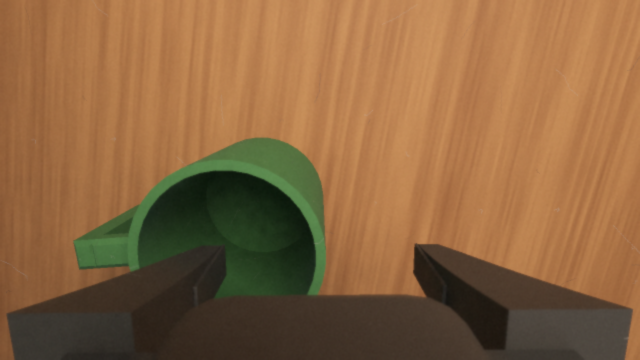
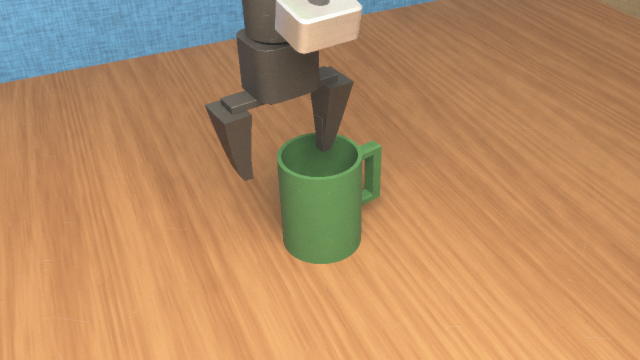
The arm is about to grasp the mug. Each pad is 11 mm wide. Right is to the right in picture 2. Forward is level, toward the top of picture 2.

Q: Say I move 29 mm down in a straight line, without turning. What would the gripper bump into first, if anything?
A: Nothing
